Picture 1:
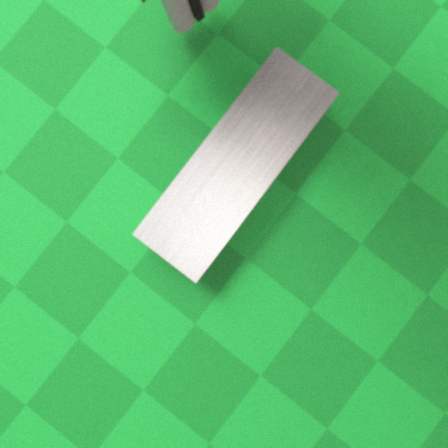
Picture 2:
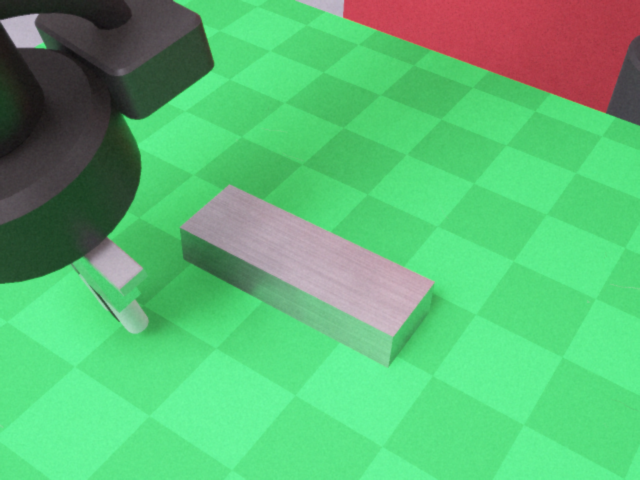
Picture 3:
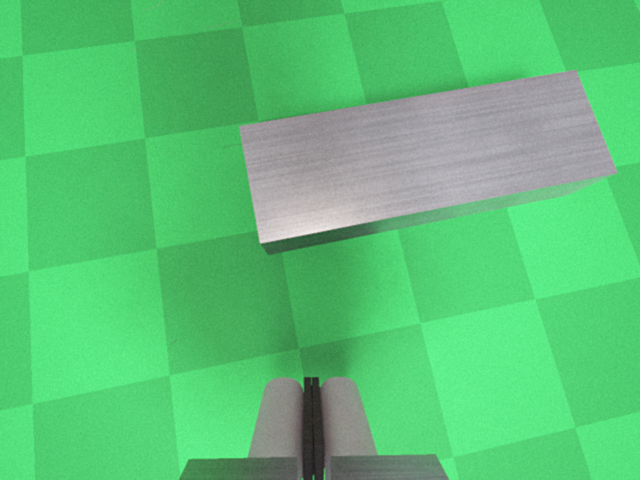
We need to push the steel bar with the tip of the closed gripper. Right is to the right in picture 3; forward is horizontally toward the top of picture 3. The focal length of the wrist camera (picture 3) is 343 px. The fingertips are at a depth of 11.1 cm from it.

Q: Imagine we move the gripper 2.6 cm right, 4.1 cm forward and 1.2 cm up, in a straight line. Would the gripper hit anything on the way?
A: No

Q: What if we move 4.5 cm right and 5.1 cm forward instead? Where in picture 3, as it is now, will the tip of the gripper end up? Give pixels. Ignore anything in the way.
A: [435, 238]

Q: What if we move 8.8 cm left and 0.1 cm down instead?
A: [34, 393]

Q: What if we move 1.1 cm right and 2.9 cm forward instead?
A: [344, 302]

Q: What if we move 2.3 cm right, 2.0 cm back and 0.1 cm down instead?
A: [384, 457]
